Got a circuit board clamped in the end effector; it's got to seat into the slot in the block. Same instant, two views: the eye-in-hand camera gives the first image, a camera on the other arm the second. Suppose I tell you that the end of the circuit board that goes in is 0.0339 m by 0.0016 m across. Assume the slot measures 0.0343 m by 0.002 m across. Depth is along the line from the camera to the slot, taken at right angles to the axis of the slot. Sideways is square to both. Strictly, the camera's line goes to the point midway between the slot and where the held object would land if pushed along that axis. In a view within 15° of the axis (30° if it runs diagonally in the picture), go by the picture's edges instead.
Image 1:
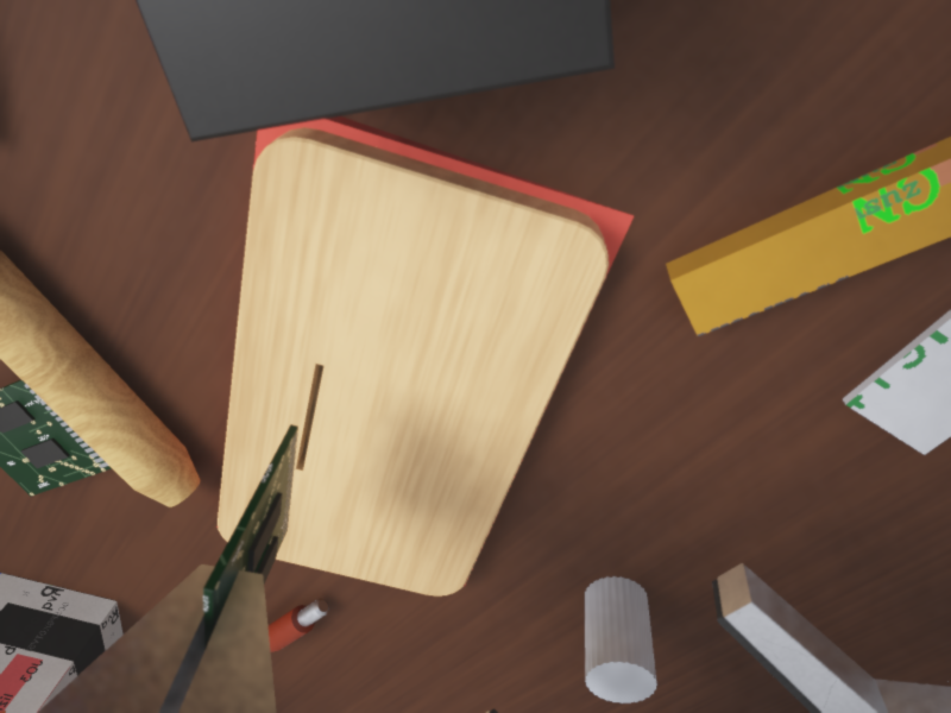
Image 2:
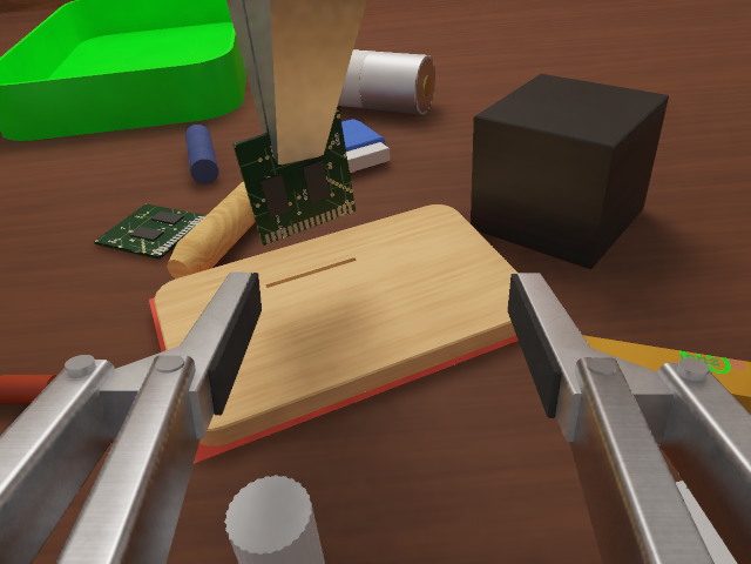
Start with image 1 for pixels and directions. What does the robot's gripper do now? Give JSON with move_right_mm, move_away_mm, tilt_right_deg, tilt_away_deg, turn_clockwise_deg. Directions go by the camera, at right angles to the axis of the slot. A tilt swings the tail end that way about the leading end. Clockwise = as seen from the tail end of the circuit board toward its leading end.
{"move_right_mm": -1.3, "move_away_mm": 1.2, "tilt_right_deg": 2, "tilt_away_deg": -4, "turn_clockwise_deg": 2}
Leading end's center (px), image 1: (289, 480)
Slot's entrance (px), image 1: (309, 420)
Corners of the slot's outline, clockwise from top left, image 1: (315, 363), (324, 365), (303, 471), (295, 469)
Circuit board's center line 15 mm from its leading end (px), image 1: (261, 538)
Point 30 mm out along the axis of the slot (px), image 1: (267, 515)
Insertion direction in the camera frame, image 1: [0.06, -0.54, 0.84]
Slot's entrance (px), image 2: (311, 272)
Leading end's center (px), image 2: (309, 227)
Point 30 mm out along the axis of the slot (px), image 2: (302, 202)
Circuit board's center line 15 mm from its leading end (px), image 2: (301, 189)
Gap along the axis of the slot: 20.7 mm
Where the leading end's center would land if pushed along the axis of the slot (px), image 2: (316, 274)
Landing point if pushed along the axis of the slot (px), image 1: (315, 418)
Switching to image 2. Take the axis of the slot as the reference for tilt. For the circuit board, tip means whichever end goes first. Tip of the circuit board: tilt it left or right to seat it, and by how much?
Left by 4°
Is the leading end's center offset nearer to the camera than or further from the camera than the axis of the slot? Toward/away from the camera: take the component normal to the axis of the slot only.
Nearer
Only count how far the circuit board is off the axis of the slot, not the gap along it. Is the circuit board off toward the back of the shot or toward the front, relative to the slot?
Toward the front
